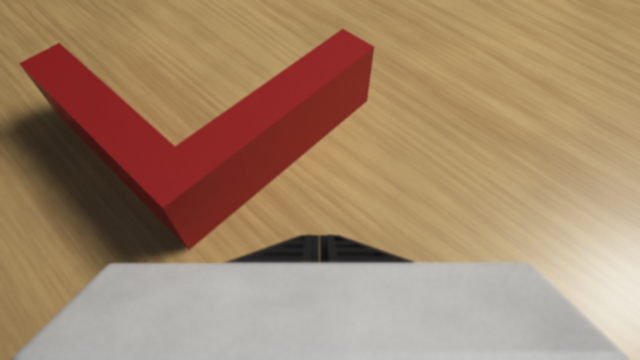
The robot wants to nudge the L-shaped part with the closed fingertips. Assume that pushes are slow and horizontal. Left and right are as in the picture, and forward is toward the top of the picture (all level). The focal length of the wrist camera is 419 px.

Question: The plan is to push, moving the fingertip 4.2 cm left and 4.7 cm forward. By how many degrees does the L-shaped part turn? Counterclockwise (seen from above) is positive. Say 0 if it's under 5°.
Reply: 0

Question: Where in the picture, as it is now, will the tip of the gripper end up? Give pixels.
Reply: (219, 149)
